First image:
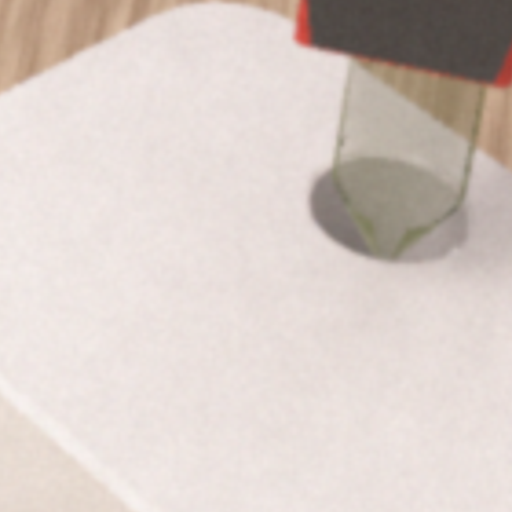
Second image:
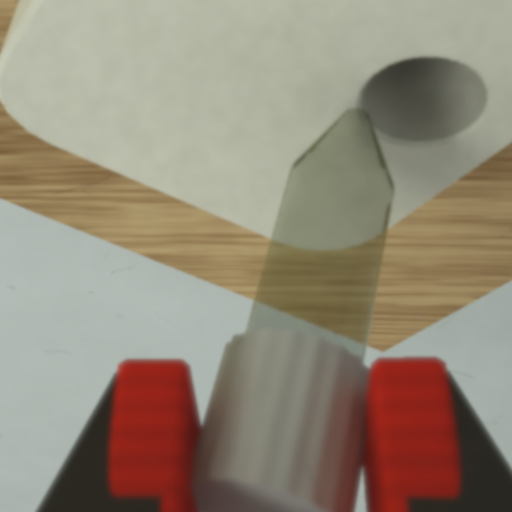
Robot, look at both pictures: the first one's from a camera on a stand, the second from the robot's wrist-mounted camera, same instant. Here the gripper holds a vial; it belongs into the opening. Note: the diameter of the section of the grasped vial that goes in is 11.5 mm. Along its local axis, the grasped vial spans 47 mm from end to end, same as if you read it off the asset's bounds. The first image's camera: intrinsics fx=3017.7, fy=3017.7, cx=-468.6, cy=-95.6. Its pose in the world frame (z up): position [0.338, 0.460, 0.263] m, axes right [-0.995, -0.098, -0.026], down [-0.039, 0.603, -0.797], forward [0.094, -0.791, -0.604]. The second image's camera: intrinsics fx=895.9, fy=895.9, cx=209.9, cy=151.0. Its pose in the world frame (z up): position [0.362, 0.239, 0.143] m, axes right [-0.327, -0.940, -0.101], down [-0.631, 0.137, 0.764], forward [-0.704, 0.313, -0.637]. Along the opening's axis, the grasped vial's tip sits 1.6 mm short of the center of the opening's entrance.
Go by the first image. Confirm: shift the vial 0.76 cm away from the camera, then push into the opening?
Not yet. Tilt the vial's rear end 10 degrees away from the camera, pivoting on its tip. Then make that move, and guide it straight in.
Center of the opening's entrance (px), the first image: [389, 205]
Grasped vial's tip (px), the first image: [386, 248]
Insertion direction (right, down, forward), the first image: [0.03, 0.80, 0.60]
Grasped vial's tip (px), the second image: [356, 116]
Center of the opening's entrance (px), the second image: [423, 104]
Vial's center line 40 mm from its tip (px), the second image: [282, 438]
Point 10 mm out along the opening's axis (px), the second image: [428, 171]
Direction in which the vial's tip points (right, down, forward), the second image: [0.27, -0.74, 0.62]
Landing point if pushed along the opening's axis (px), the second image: [356, 106]
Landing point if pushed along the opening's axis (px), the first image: [384, 261]
